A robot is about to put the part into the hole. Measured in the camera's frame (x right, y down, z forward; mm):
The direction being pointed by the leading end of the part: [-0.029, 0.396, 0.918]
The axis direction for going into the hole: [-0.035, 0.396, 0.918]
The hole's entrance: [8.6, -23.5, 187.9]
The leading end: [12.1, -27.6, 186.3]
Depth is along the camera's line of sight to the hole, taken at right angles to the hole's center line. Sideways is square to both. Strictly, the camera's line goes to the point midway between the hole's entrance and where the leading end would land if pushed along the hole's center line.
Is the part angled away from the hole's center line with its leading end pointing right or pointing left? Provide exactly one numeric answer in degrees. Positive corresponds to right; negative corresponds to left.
0.3
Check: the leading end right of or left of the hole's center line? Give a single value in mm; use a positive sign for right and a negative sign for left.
2.9
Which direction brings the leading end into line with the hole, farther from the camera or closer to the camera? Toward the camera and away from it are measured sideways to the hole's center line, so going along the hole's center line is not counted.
closer
